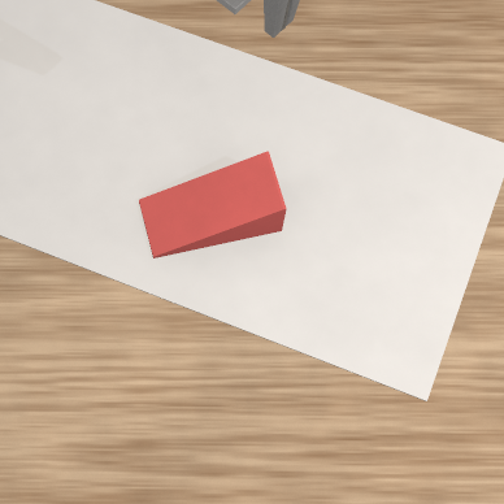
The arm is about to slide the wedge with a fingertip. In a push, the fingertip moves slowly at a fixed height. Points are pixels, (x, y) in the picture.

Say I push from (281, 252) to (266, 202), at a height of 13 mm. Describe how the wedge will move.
It slides, and turns counterclockwise by about 25° (seen from above).
